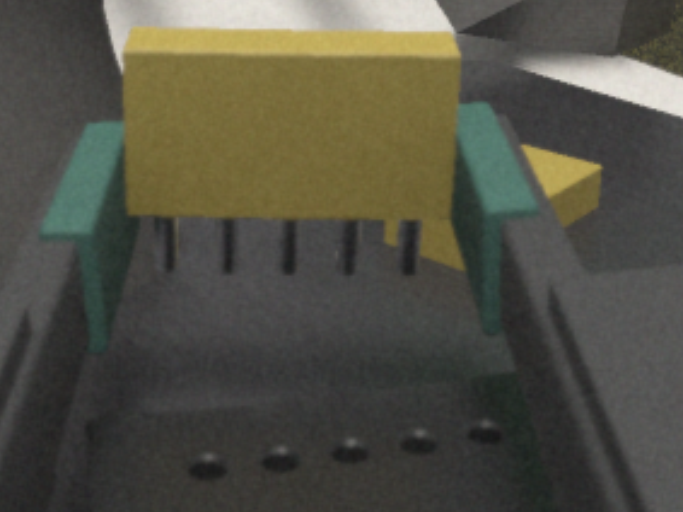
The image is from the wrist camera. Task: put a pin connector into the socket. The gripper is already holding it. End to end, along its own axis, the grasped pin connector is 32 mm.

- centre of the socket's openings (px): (350, 451)
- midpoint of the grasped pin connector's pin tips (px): (287, 269)
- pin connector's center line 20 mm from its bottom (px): (290, 132)
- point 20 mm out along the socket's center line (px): (355, 296)
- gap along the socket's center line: 7.2 mm
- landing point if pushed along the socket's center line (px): (286, 316)
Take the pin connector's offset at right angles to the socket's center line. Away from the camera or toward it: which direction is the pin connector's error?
Away from the camera.
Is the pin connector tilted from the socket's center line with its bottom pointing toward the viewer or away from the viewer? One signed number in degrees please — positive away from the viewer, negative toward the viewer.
+3
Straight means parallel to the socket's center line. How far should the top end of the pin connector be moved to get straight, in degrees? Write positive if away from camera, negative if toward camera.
+3°
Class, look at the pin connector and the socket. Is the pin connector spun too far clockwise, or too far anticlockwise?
clockwise
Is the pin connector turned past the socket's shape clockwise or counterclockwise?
clockwise
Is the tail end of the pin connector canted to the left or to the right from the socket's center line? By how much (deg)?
1° right
